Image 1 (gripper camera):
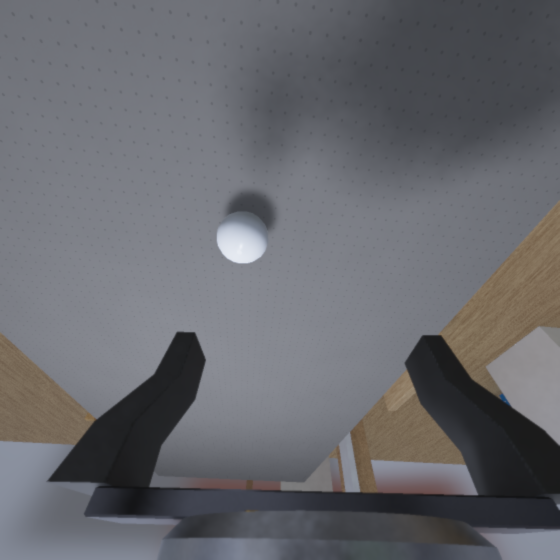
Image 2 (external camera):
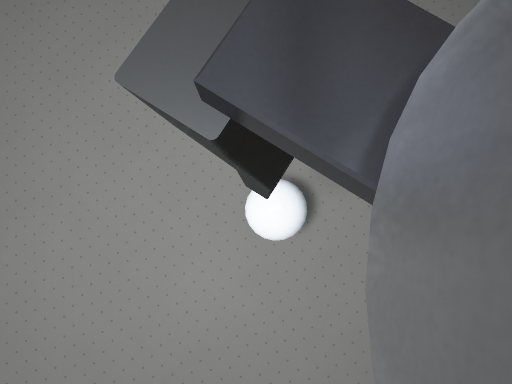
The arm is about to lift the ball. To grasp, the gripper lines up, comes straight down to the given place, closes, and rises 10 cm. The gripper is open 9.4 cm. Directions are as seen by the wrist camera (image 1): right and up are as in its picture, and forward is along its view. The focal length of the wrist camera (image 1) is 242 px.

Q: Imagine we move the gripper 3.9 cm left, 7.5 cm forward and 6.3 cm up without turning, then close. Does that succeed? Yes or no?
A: Yes

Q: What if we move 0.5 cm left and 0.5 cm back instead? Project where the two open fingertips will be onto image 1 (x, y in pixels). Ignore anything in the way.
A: (185, 350) and (407, 353)

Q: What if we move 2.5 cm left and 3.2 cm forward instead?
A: (176, 331) and (338, 334)
